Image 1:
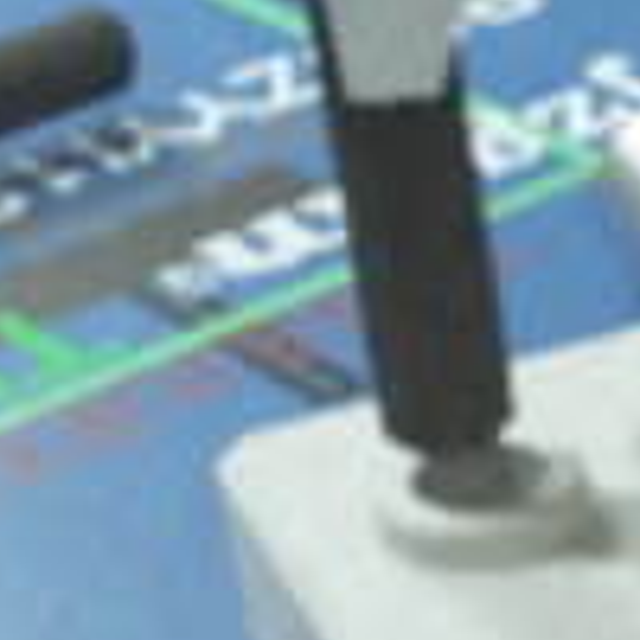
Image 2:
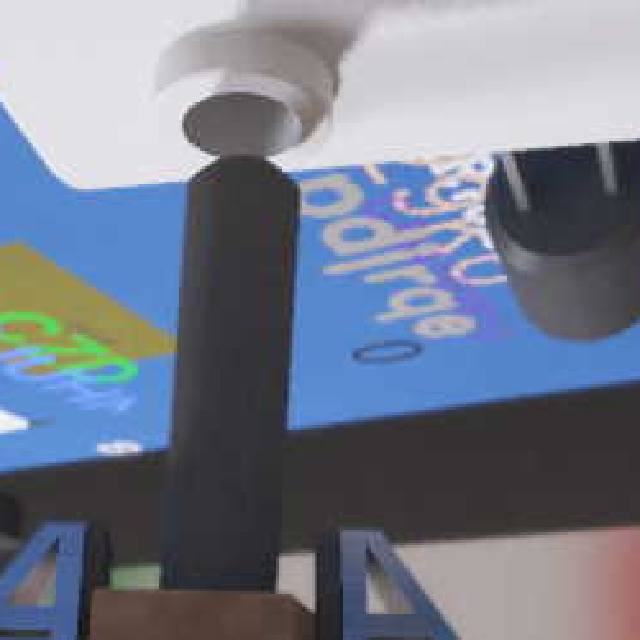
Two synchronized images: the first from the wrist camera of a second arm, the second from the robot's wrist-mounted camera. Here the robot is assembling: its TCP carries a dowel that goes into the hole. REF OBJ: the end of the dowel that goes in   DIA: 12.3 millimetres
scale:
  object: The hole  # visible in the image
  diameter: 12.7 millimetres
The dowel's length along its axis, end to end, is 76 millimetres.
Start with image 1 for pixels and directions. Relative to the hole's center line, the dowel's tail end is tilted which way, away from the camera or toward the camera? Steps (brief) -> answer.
If it were straight, the dowel would be seen about 61° from end-on
It's seen about 64° from end-on
Its tail end leans 64 - 61 = 3° away from the camera, so its tip points toward the camera
Answer: Away
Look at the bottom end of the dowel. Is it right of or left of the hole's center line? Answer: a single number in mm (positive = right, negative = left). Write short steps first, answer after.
Tip at (452, 439), hole at (477, 474)
Gap along the axis ≈ 4.3 mm
Pushed straight in, it lands at (458, 480)
Its miss has a component of 19.4 px left
Scale that way ≈ 11.28 px/mm
Offset = 19.4 / 11.28 = 1.7 mm
Answer: -1.7
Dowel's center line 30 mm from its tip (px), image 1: (399, 126)
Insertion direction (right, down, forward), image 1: [0.07, 0.86, 0.51]
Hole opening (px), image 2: (241, 128)
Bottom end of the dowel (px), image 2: (245, 175)
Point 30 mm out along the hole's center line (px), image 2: (235, 402)
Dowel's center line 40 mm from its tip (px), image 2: (221, 541)
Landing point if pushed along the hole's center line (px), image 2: (245, 137)
